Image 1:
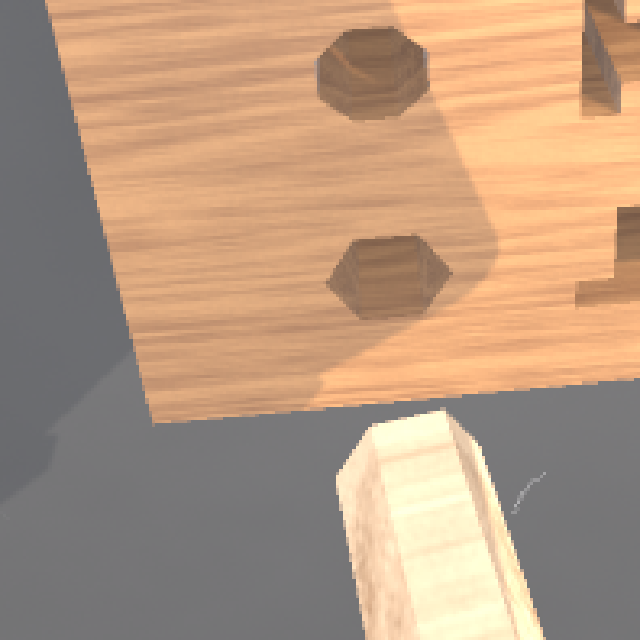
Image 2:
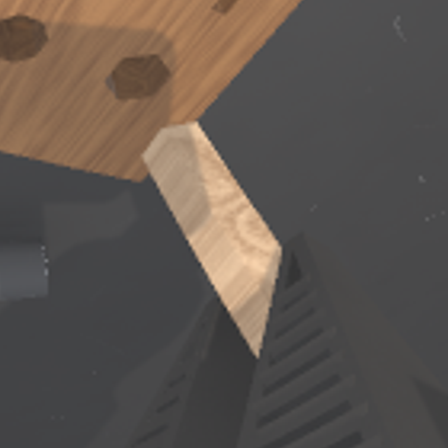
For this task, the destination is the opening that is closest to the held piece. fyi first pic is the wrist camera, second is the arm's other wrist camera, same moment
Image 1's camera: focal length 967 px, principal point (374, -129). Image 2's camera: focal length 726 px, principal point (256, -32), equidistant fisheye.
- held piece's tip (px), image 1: (407, 460)
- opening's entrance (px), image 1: (389, 278)
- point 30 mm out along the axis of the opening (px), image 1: (411, 538)
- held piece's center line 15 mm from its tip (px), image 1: (449, 618)
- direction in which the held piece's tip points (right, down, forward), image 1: [-0.22, -0.41, 0.89]
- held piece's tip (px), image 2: (176, 149)
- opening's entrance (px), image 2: (138, 78)
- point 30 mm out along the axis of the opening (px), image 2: (177, 183)
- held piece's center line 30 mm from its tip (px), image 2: (240, 254)
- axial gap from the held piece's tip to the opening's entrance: 20.6 mm
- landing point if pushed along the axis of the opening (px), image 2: (149, 80)
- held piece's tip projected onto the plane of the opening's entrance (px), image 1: (393, 296)

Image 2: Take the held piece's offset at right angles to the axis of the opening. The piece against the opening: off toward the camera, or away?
away

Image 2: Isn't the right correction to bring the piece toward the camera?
Yes

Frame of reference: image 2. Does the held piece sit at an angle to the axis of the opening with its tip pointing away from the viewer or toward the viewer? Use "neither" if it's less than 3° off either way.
away

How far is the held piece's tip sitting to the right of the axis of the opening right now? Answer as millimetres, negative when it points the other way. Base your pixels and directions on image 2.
2.3

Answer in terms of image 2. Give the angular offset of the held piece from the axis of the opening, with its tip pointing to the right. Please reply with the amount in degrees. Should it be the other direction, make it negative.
-7

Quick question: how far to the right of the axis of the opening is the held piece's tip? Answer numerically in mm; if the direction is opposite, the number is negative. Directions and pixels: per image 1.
0.4
